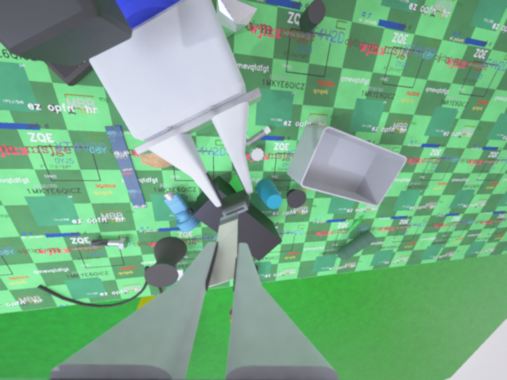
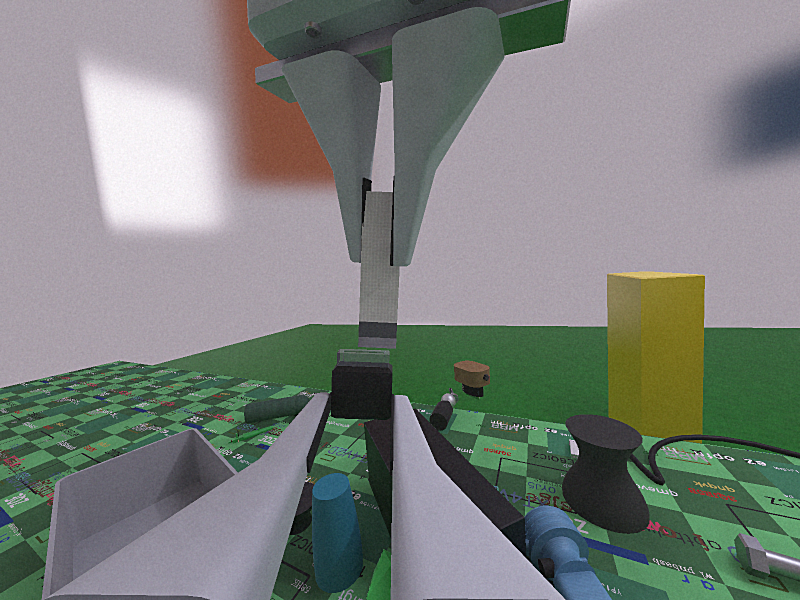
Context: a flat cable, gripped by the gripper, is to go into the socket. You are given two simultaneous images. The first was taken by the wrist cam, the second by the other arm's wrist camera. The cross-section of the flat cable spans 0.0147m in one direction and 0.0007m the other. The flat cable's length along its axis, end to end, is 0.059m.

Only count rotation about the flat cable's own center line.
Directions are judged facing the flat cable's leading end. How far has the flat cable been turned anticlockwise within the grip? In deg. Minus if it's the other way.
-24.6
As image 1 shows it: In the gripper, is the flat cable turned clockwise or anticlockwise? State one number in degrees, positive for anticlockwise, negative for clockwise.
24.6
